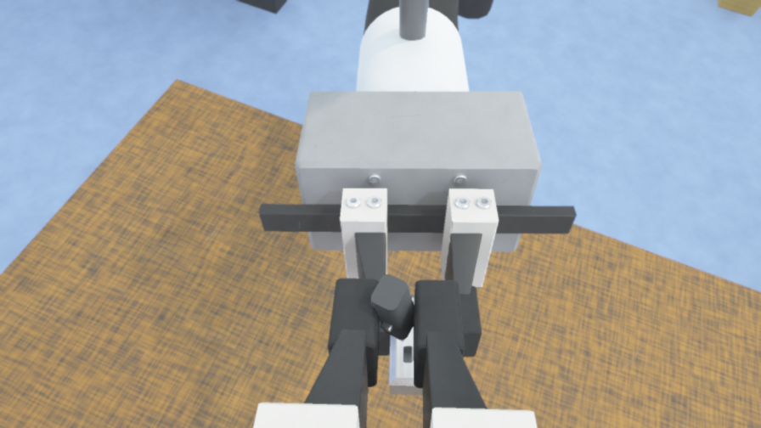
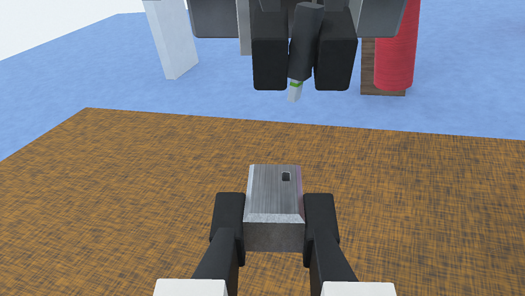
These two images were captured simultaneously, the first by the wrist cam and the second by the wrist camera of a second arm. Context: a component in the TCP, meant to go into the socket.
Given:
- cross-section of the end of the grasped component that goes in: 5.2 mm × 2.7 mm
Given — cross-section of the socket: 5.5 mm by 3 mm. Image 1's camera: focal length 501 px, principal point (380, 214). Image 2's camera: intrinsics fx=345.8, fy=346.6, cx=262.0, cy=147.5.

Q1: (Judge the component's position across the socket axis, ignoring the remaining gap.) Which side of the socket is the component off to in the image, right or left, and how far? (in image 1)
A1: Left, 2 mm

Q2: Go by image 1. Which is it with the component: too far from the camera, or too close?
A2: Too close to the camera, 2 mm.

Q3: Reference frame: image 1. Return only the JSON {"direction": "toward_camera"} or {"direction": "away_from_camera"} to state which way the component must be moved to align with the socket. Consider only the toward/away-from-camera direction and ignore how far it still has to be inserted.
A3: {"direction": "away_from_camera"}

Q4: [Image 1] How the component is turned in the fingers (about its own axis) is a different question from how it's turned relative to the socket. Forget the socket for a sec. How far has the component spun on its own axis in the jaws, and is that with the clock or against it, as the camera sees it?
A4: 27 degrees with the clock

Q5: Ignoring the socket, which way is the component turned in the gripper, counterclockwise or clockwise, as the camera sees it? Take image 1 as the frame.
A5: It's turned clockwise in the gripper.

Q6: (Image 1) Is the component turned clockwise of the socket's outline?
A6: Yes.

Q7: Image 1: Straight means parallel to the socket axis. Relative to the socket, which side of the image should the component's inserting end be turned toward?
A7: Left
